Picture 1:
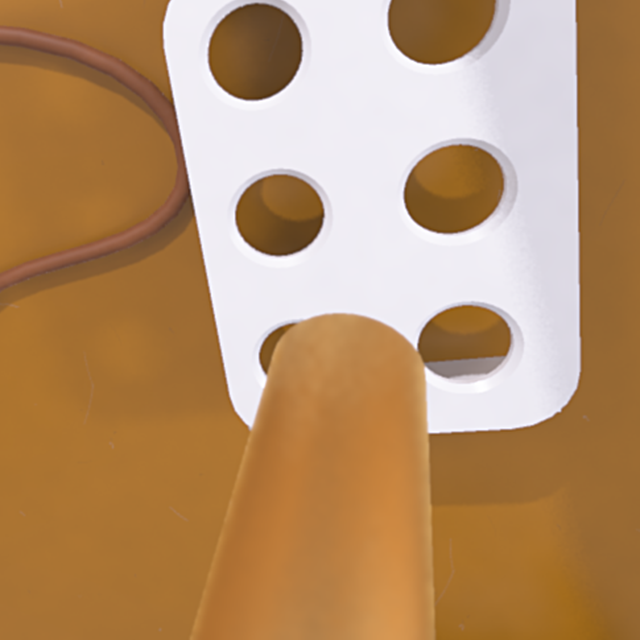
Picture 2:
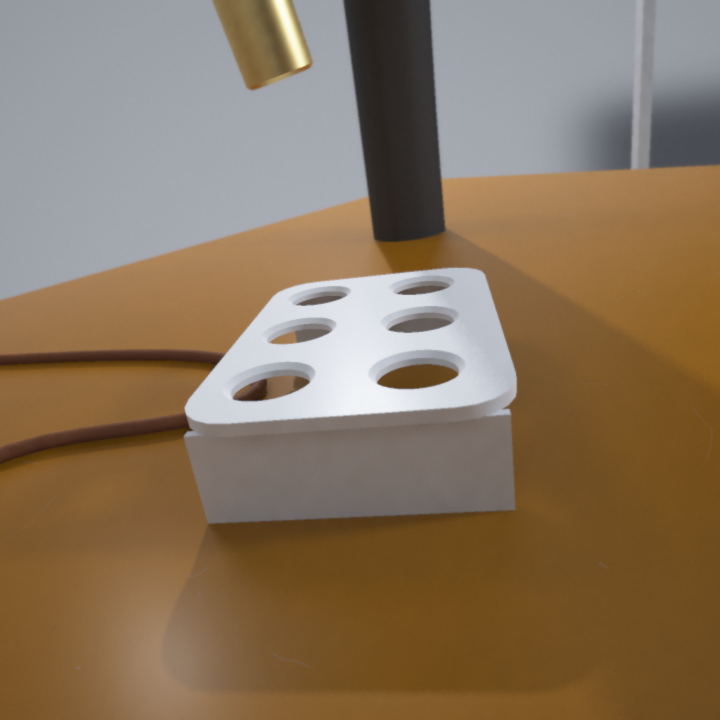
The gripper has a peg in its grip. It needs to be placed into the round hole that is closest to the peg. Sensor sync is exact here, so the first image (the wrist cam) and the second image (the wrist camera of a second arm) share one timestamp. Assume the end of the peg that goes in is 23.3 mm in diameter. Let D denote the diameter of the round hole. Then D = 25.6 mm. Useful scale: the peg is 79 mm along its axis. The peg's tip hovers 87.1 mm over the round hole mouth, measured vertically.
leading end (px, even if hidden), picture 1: (346, 369)
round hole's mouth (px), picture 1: (279, 219)
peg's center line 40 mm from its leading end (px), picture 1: (318, 585)
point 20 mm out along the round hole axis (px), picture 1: (279, 240)
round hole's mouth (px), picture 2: (298, 330)
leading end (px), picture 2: (281, 79)
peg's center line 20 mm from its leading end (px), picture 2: (256, 12)
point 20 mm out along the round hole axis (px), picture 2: (289, 279)
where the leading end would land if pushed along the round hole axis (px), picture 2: (323, 329)
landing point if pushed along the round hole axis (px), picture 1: (316, 220)

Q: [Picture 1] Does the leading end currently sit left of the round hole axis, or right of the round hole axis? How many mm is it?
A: right, 10.2 mm

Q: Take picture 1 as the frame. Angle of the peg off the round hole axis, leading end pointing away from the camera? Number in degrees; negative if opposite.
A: -8

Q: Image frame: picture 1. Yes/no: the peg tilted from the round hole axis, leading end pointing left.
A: no

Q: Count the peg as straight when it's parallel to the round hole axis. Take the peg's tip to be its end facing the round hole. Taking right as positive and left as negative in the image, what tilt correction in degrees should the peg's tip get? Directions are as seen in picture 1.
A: -10°
